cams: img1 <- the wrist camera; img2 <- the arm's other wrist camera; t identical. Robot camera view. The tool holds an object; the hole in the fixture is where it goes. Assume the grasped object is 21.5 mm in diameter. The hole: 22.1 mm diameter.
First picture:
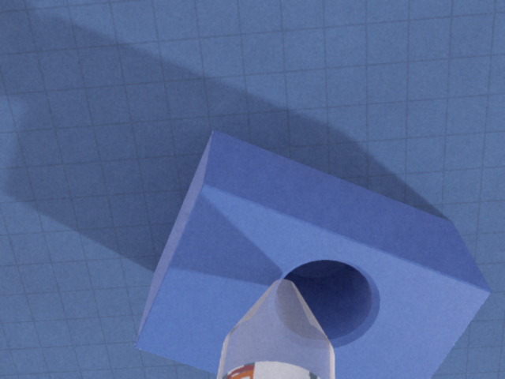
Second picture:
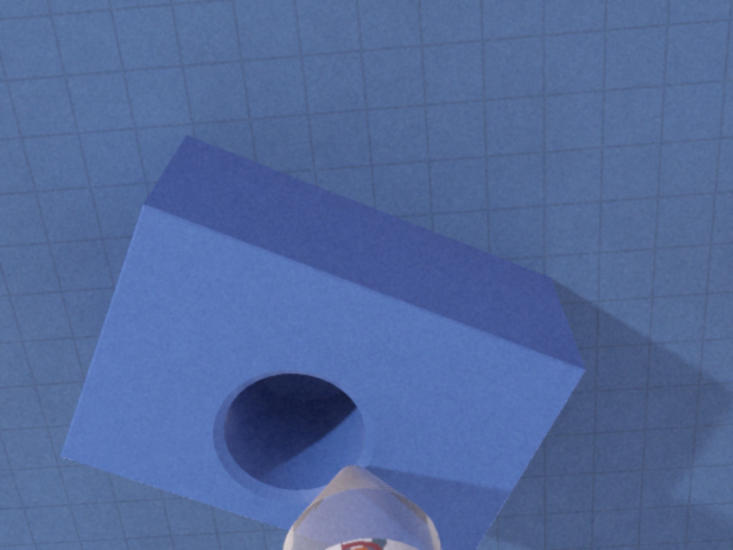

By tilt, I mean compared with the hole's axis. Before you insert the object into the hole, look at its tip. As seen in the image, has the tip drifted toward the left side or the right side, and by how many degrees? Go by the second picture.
The left side, 4.3 degrees
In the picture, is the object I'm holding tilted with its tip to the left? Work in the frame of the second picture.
Yes
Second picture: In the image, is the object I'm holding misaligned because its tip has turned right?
No
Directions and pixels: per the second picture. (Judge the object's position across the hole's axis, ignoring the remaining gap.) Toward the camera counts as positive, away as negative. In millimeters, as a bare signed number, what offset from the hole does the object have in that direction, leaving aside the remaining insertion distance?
-5.1
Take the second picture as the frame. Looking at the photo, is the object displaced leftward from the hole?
No
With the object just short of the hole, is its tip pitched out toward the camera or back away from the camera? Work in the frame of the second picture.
Back away from the camera
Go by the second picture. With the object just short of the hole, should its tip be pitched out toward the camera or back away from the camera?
Out toward the camera
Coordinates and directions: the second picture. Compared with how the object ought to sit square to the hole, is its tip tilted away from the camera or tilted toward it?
Away from the camera
